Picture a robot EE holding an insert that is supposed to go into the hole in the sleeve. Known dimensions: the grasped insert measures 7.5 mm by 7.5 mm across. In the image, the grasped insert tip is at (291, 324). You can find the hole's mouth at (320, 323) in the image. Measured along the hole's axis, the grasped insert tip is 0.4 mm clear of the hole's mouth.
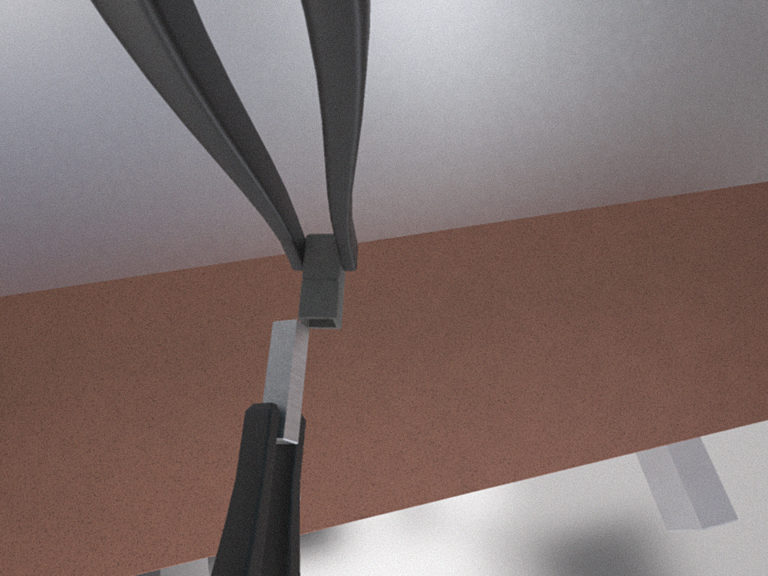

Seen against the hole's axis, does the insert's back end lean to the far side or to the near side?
Near side
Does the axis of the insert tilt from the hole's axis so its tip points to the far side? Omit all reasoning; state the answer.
Yes
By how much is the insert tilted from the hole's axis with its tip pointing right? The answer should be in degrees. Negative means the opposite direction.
0.6
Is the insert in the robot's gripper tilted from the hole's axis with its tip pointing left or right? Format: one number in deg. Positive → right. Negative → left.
0.6
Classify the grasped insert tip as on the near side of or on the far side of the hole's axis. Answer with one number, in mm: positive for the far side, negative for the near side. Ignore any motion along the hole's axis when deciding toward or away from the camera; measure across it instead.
2.5
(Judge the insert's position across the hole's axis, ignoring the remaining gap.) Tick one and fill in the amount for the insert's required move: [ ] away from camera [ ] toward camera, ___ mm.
Toward camera, 2.5 mm
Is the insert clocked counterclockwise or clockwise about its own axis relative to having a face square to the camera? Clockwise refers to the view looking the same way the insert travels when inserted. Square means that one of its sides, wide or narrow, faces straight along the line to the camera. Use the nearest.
Counterclockwise
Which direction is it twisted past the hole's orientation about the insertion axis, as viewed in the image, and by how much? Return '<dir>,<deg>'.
counterclockwise,16.8
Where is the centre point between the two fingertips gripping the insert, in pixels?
(277, 408)
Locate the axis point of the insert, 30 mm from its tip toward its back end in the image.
(279, 433)
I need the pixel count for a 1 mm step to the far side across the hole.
1.0
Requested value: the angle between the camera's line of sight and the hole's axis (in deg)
73.1°
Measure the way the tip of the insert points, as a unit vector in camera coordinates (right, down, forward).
[0.04, -0.91, 0.41]
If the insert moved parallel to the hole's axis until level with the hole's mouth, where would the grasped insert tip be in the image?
(291, 323)
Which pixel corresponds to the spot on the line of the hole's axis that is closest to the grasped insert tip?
(320, 324)
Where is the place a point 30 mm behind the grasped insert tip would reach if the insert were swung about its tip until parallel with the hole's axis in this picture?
(280, 434)
